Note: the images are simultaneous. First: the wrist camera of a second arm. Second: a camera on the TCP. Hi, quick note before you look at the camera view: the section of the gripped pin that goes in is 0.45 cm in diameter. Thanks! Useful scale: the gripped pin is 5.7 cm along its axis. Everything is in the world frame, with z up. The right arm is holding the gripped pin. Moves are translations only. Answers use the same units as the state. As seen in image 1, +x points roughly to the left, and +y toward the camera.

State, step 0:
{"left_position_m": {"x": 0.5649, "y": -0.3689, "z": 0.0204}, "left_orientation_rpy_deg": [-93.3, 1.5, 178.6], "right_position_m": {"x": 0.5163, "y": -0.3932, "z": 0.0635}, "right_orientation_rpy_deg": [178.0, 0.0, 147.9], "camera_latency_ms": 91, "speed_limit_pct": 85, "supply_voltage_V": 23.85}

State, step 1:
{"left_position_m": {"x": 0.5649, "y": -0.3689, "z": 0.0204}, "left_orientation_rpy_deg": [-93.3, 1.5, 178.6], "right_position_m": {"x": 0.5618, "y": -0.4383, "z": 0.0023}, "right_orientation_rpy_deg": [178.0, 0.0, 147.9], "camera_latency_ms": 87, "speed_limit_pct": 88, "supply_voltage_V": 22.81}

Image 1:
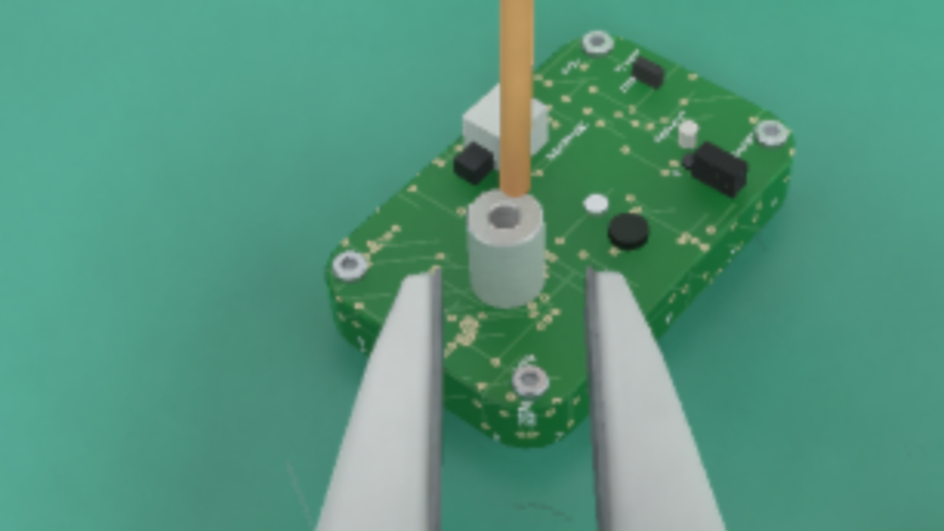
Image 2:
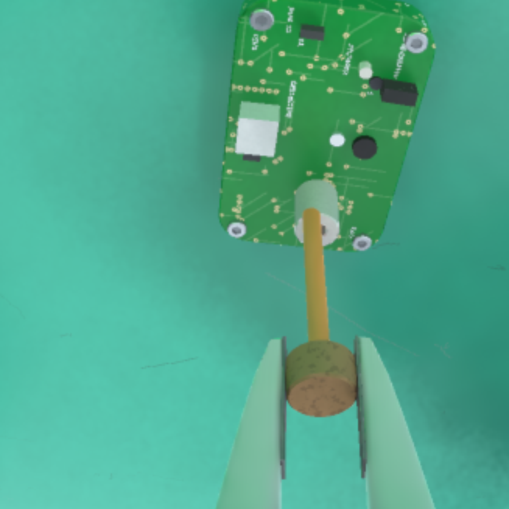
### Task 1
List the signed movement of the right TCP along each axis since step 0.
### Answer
{"x": 0.0455, "y": -0.0451, "z": -0.0612}
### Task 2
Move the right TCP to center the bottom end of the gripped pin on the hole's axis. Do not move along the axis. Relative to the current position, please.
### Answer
{"x": 0.0018, "y": 0.0055, "z": 0.0000}
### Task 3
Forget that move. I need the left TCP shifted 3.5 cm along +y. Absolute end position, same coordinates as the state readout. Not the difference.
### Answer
{"x": 0.5649, "y": -0.3339, "z": 0.0204}
